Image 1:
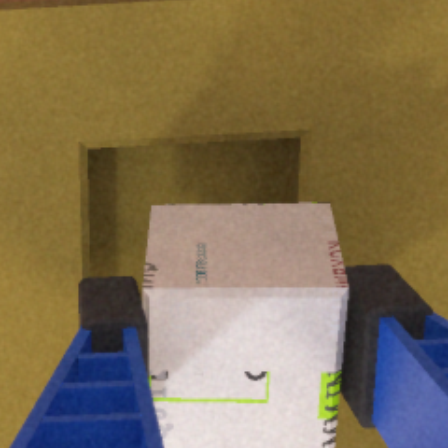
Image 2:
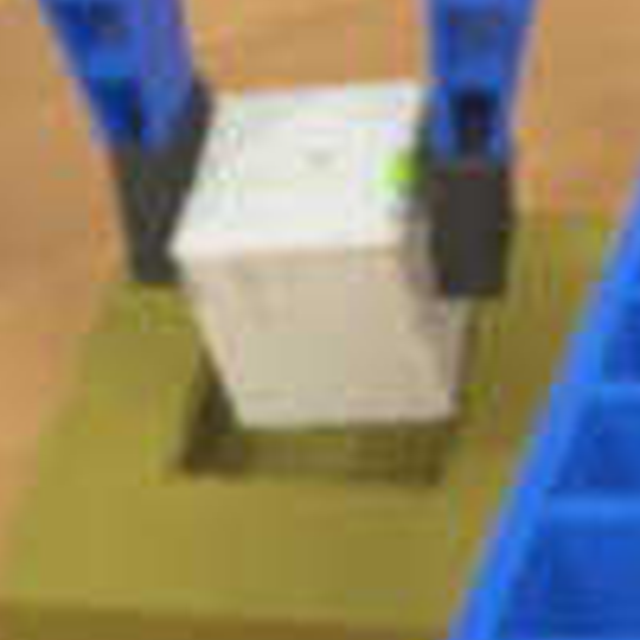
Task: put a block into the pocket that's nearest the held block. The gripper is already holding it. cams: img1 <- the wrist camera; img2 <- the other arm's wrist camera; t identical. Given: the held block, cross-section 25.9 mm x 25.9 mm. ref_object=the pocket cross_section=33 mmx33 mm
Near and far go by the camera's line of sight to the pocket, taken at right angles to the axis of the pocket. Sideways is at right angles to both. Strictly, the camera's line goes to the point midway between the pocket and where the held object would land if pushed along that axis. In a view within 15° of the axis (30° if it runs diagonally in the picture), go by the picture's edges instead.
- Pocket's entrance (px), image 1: (193, 248)
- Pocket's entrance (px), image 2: (330, 383)
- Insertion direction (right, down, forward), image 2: [0.06, 0.82, 0.57]
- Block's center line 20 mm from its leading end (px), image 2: (326, 233)
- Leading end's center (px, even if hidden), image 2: (363, 345)
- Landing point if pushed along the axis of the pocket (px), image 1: (227, 265)
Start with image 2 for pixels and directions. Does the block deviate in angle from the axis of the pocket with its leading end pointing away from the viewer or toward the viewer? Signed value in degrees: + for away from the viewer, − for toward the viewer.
6
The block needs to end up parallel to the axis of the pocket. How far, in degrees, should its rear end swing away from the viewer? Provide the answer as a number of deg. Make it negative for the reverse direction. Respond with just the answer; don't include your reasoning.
6
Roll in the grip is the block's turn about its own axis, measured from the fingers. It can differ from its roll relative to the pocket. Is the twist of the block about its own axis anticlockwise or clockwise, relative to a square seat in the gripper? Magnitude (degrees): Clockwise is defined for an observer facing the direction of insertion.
0°
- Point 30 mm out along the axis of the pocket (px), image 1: (217, 304)
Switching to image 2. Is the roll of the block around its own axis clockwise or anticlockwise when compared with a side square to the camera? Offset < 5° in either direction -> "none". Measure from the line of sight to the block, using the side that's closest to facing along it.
Clockwise
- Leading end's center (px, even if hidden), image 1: (236, 281)
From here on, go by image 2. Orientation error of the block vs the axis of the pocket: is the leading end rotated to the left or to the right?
Right
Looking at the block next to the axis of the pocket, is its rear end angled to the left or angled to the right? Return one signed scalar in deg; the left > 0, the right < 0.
9
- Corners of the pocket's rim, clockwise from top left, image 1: (87, 150), (302, 138), (293, 341), (92, 349)
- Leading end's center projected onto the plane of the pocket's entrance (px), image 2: (369, 401)
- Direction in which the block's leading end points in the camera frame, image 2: [0.19, 0.73, 0.65]
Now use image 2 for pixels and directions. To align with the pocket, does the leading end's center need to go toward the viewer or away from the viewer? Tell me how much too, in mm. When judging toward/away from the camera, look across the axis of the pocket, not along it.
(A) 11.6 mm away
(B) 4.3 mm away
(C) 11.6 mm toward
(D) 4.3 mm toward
B
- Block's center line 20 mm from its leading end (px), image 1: (238, 339)
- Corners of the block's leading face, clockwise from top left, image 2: (287, 279), (467, 270), (446, 417), (253, 424)
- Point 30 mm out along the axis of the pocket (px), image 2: (307, 196)
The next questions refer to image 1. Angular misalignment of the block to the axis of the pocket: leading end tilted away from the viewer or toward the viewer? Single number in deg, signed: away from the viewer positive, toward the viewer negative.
-4
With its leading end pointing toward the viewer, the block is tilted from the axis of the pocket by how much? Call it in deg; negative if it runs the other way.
4
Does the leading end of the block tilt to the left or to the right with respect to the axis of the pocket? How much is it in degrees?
10° right
